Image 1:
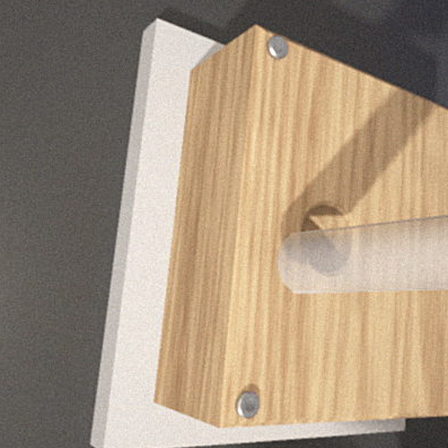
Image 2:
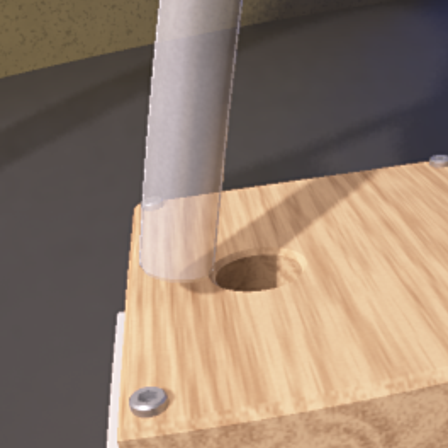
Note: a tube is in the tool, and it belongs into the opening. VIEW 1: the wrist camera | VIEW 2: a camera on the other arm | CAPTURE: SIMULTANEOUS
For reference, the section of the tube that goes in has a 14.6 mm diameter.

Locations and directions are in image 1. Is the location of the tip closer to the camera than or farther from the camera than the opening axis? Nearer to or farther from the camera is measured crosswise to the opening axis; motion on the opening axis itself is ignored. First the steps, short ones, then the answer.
Image 1: tip at (295, 263), opening at (330, 238)
Image 2: tip at (176, 269), opening at (257, 268)
Let g be the gap along the axis, d the offset away from image 1's camera, and s the offset downward in image 1
s ≈ 5.4 mm
In image 1 it looks -9.1 mm out along the axis: 0.65 g + 0.76 d - 0.02 s = -9.1
In image 2 it looks -15.6 mm across the axis (right is positive): 0.96 d + 0.28 s = -15.6
Solving: g = 7.0 mm, d = -17.8 mm
=> Closer
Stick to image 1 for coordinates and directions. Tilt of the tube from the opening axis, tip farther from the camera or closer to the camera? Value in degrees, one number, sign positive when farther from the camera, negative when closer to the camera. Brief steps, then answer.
If it were straight, the tube would be seen about 37° from end-on
It's seen about 50° from end-on
Its rear end leans 50 - 37 = 13° farther from the camera, so its tip points closer to the camera
=> -13
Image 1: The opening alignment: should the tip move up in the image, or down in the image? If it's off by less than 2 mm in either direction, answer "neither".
Up
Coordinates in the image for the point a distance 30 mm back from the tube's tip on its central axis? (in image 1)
(406, 254)
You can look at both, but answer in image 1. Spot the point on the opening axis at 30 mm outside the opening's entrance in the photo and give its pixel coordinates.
(416, 228)
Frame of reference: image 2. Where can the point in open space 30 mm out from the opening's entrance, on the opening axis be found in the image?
(240, 128)
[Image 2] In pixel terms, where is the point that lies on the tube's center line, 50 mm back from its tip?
(201, 3)
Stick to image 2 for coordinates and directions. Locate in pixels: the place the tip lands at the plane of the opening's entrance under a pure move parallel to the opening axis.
(181, 300)
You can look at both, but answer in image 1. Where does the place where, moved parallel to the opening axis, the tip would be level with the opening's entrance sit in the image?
(279, 264)
